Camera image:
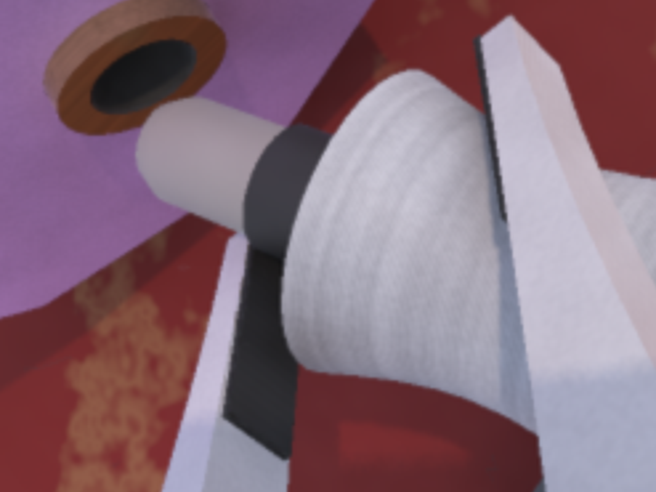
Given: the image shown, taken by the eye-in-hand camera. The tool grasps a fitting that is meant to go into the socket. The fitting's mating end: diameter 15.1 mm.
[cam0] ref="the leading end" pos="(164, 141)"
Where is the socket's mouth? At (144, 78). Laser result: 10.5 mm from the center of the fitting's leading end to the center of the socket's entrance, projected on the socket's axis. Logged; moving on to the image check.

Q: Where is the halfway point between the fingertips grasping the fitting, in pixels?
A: (385, 151)
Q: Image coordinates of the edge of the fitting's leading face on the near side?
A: (146, 121)
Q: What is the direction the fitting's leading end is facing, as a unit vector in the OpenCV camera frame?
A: [-0.85, -0.31, 0.43]
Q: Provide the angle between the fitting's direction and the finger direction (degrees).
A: 58°
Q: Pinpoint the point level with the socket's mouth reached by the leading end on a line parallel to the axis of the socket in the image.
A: (131, 83)
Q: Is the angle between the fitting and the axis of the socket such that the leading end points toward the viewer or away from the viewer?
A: Away
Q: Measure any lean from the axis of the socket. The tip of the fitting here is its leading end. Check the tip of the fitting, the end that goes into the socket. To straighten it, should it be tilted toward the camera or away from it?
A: Toward the camera
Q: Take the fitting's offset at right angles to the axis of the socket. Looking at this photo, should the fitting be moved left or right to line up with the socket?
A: It should be moved right.
